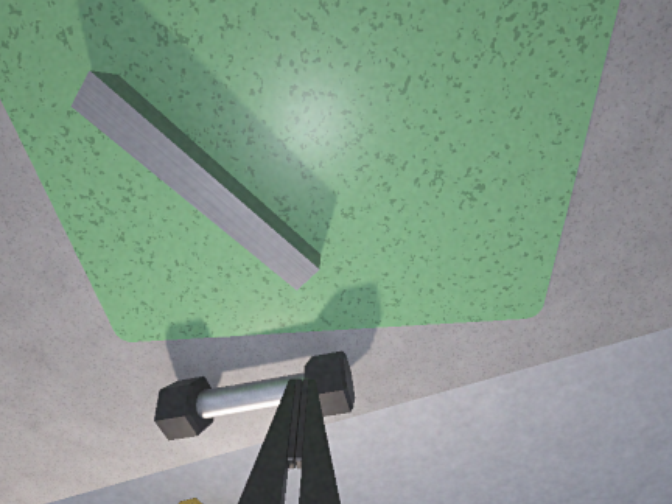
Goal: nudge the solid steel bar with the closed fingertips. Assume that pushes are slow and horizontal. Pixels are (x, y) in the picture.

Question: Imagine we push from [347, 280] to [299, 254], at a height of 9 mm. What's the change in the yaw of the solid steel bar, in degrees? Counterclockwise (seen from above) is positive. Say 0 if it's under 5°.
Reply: 0
